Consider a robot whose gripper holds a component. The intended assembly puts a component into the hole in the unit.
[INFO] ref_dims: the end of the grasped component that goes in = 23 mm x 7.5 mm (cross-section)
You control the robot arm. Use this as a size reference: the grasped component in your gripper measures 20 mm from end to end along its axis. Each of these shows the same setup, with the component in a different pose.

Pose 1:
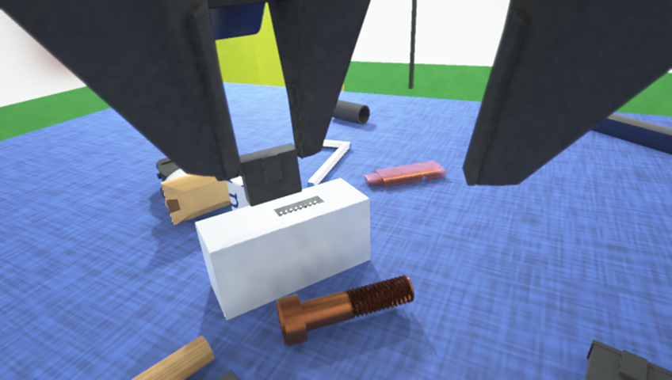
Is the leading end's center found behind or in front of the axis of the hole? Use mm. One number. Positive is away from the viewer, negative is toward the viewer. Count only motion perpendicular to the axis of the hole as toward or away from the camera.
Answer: -7.7

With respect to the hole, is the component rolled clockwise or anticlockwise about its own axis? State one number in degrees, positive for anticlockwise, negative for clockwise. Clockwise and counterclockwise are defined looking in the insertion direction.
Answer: -3
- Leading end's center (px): (274, 196)
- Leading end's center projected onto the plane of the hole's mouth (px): (277, 217)

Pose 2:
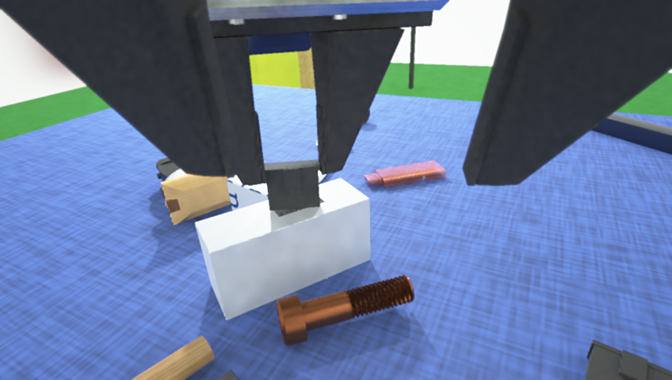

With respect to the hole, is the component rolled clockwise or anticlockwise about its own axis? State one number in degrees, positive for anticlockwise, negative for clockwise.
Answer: -23
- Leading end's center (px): (294, 205)
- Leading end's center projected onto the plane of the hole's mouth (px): (294, 206)

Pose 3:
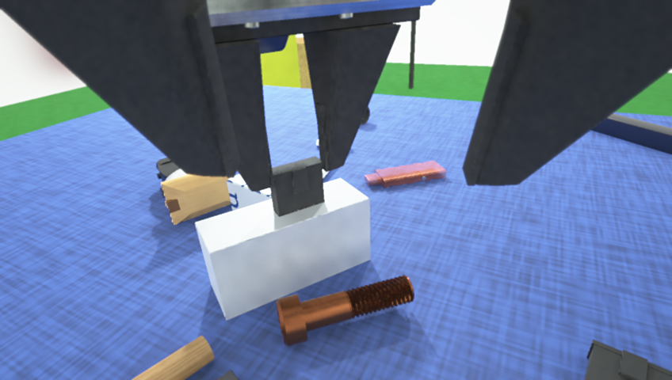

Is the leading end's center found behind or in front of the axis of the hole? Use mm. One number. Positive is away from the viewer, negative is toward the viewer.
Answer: 0.0

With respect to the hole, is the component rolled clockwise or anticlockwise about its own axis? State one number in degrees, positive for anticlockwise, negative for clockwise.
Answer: 0
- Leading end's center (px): (299, 205)
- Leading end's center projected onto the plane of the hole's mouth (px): (299, 205)

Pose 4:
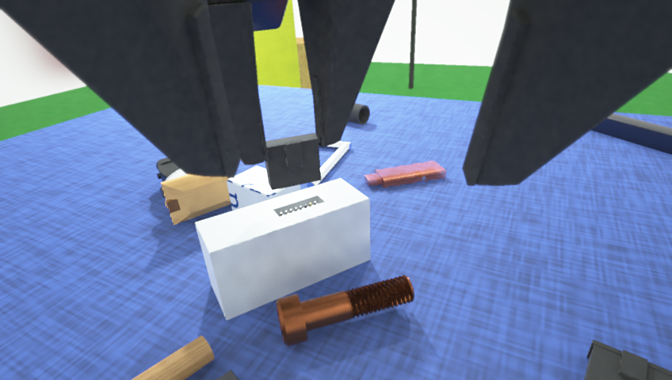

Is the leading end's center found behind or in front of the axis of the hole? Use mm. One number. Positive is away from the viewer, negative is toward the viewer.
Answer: 1.8

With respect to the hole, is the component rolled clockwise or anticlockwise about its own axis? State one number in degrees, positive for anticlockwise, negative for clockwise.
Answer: -10
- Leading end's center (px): (294, 182)
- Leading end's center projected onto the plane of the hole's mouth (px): (297, 203)

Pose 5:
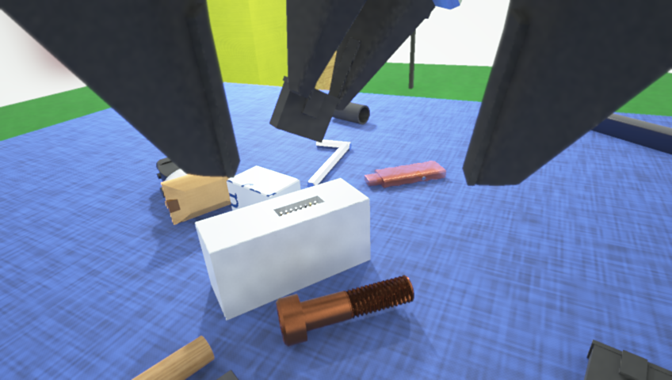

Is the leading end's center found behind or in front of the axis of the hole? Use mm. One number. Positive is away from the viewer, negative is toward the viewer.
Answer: 0.7

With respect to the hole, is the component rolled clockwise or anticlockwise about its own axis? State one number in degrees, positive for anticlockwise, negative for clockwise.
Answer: 1
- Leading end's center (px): (295, 133)
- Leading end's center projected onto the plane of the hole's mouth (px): (303, 204)

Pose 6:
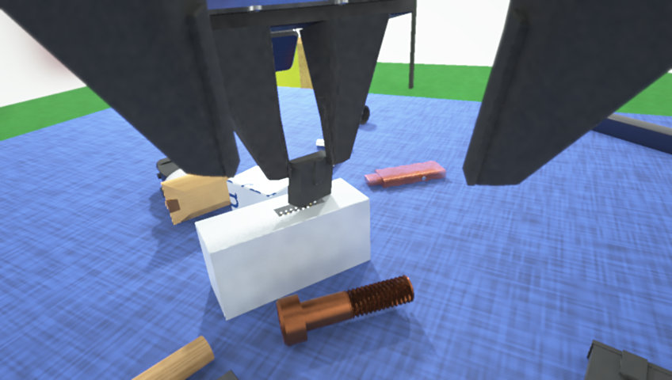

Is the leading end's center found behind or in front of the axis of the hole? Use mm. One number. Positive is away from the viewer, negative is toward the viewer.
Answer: 2.0

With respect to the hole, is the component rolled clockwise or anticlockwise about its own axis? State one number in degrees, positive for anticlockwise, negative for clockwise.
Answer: 24
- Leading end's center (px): (310, 198)
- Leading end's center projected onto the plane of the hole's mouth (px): (310, 202)

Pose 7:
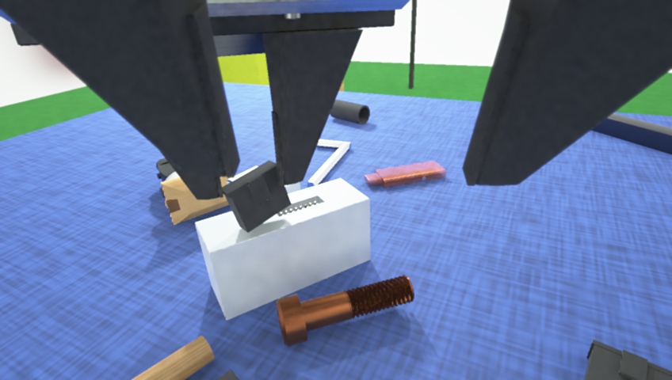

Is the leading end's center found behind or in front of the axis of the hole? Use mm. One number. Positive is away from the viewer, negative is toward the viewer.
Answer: -9.6

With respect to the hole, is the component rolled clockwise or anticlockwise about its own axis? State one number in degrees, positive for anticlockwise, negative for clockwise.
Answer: 10
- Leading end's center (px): (266, 215)
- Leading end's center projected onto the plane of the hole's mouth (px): (267, 221)

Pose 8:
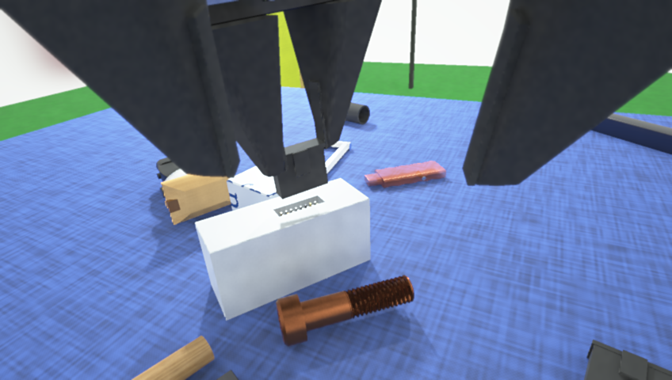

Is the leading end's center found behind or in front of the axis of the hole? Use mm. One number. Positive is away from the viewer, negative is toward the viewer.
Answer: 1.1

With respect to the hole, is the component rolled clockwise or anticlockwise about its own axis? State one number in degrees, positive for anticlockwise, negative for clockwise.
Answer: -2
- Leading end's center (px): (302, 188)
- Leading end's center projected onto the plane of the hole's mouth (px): (304, 203)
